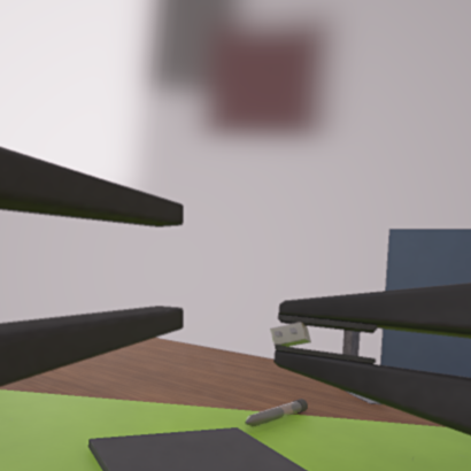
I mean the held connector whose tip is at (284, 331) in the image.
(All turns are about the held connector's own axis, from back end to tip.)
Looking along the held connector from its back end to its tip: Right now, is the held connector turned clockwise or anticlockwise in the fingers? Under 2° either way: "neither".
Clockwise
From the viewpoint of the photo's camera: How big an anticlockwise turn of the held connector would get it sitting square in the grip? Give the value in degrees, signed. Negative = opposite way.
-18
